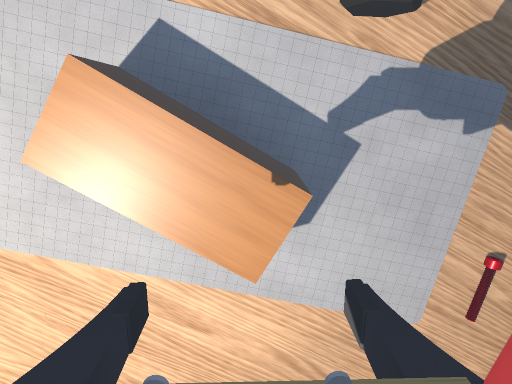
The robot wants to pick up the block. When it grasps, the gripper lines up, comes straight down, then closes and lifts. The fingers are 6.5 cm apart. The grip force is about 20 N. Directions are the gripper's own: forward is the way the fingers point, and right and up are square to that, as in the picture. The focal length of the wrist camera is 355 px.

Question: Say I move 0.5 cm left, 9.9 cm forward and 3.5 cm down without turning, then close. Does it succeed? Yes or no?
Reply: No

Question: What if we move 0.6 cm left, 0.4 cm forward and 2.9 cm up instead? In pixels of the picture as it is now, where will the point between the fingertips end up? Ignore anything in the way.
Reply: (227, 211)

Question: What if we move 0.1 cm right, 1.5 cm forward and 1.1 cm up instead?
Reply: (250, 249)

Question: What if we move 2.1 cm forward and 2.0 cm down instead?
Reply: (245, 312)

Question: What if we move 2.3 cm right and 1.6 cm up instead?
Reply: (319, 251)

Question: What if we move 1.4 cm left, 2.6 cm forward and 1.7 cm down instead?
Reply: (213, 301)

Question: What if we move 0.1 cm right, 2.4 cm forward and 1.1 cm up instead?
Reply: (249, 239)

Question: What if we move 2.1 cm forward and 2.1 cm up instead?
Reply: (246, 216)
